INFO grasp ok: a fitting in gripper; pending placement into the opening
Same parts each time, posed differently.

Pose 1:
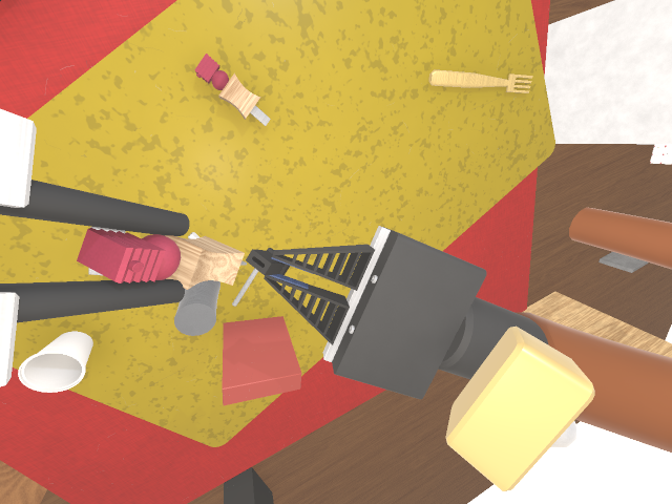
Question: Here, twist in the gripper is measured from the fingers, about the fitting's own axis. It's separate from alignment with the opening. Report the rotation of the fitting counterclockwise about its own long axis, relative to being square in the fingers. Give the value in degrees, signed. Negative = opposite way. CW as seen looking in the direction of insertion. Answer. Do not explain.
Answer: -19.1
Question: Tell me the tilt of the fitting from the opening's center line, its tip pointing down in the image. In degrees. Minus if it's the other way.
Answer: 0.7
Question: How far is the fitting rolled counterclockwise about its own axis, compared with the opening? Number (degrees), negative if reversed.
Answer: 13.3

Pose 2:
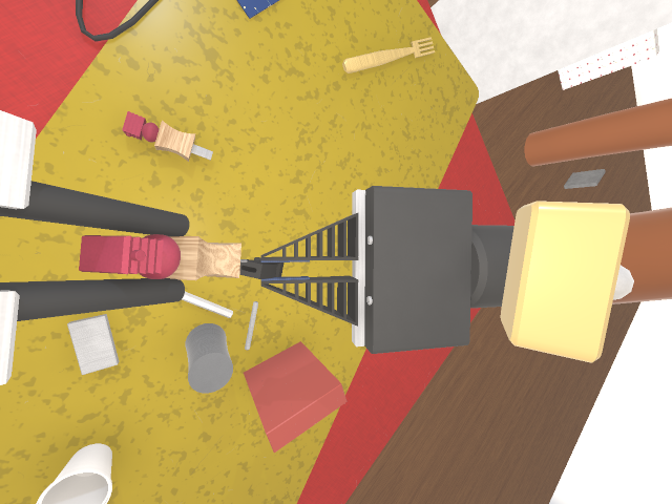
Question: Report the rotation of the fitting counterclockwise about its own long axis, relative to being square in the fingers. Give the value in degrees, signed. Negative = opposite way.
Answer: 0.0
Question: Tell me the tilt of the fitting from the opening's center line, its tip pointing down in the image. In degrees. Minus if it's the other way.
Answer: 0.8
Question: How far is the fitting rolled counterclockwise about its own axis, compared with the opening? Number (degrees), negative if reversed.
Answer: 8.6

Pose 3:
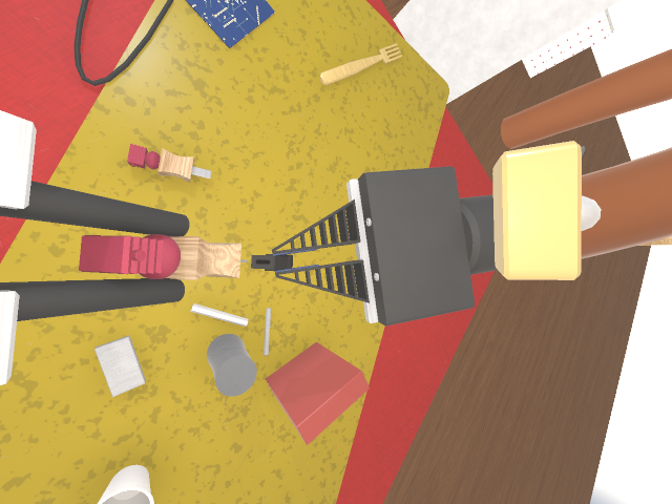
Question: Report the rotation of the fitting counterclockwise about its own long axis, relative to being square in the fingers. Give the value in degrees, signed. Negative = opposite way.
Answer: 0.0
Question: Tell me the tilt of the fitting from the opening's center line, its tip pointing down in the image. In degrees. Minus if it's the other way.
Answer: 0.0
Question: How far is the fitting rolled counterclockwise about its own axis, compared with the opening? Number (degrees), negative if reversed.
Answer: 0.0

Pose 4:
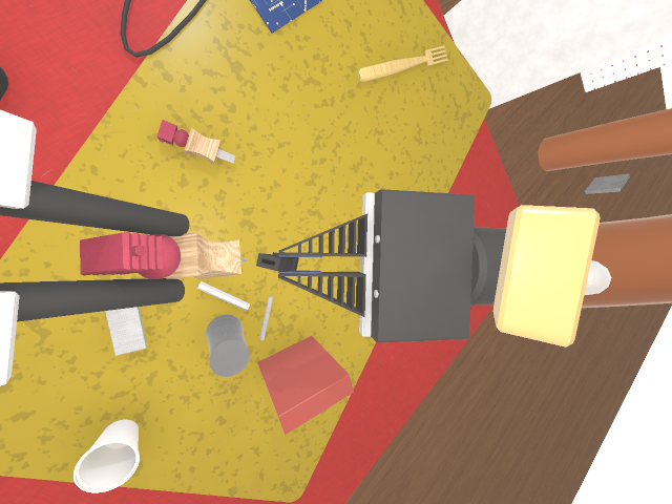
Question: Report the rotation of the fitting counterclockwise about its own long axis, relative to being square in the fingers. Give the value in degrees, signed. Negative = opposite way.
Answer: 8.1
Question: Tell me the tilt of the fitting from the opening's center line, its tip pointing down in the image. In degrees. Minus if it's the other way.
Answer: 0.1
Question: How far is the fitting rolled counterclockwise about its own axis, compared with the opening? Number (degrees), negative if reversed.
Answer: 18.1

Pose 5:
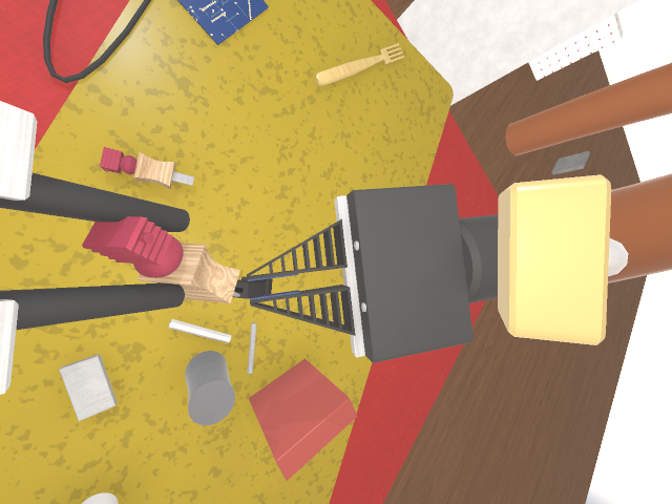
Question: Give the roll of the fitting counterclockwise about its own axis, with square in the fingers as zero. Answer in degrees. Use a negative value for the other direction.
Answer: -1.3
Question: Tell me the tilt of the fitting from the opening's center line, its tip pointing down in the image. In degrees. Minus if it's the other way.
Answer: 20.5
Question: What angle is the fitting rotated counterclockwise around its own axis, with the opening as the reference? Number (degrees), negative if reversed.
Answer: 0.6

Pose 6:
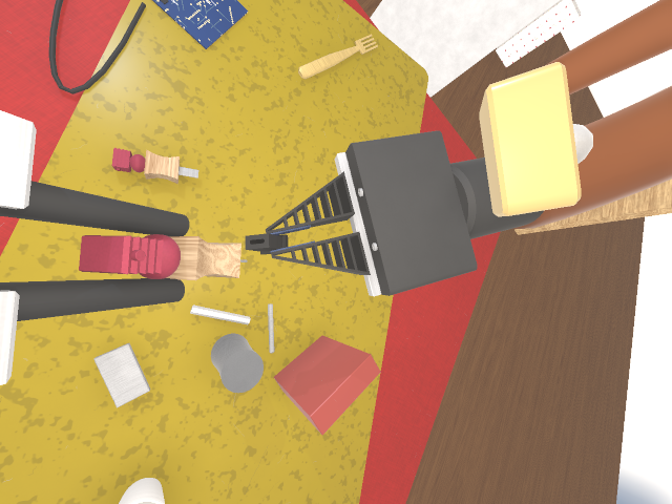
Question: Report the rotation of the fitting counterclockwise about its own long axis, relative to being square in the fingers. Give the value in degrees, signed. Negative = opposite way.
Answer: 0.0
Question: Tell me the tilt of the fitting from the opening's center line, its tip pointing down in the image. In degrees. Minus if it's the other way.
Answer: 0.0
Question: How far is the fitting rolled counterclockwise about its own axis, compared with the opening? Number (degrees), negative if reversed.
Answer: -6.1

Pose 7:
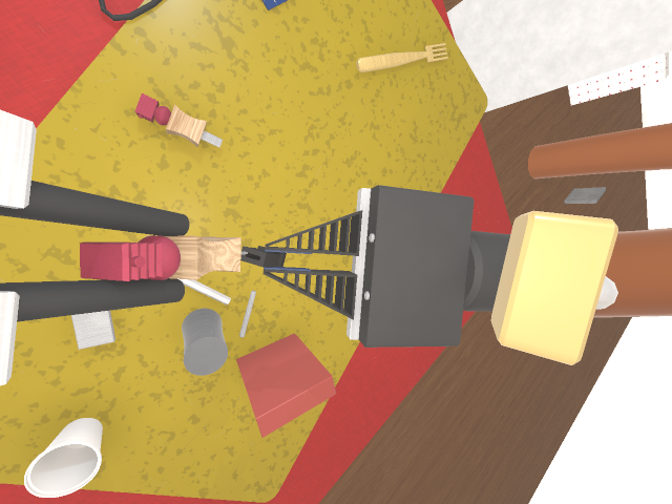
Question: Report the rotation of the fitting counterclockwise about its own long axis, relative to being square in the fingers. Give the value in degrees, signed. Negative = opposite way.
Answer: -0.1
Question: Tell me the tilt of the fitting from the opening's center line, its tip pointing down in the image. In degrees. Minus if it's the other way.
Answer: -5.3
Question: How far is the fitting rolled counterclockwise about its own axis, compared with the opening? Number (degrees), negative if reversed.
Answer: 12.9

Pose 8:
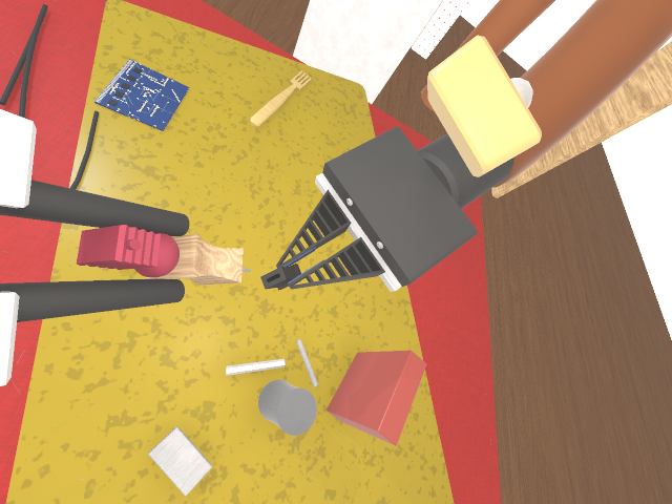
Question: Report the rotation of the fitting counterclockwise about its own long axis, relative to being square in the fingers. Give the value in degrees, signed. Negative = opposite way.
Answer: 5.5
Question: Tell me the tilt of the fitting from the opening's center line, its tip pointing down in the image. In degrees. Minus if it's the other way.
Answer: 6.9
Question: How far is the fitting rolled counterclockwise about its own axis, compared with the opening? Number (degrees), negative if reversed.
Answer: -21.4
